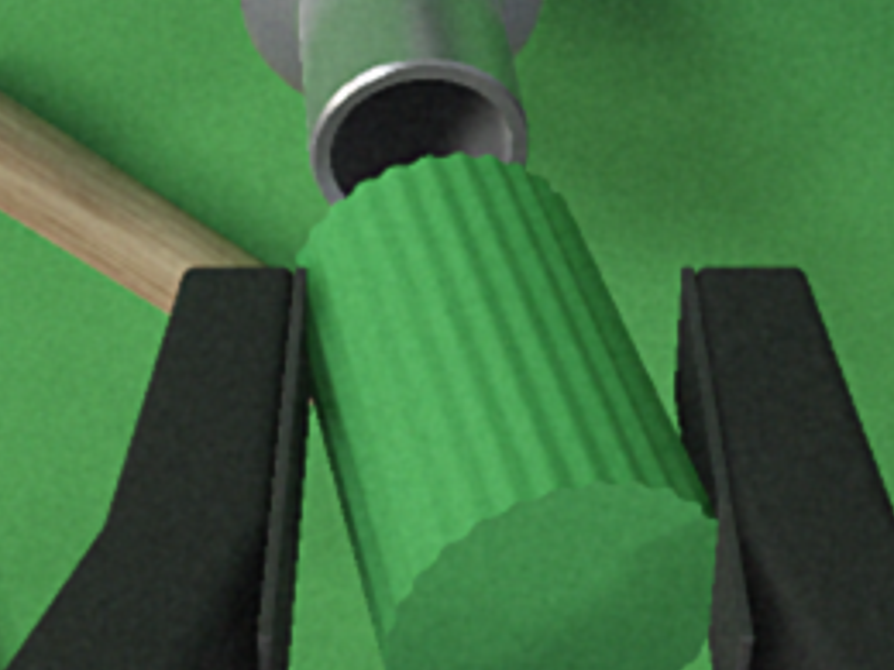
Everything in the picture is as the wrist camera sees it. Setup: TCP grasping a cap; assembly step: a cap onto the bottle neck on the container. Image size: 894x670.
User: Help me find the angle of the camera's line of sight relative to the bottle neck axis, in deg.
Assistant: 38.7
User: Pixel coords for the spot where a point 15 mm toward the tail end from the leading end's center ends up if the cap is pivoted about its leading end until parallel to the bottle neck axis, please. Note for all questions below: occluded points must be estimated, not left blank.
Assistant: (460, 441)
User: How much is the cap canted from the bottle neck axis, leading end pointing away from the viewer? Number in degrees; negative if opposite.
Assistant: -1.3
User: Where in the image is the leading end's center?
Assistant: (435, 275)
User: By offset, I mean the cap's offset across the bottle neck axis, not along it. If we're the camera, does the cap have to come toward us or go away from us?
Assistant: toward us
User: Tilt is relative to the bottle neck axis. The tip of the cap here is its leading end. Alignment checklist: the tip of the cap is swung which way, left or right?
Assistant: left
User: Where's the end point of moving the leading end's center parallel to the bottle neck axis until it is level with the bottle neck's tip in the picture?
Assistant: (422, 192)
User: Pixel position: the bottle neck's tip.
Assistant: (420, 153)
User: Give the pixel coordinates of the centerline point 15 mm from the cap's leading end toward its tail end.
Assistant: (495, 437)
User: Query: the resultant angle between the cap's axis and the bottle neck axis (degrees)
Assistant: 8.4
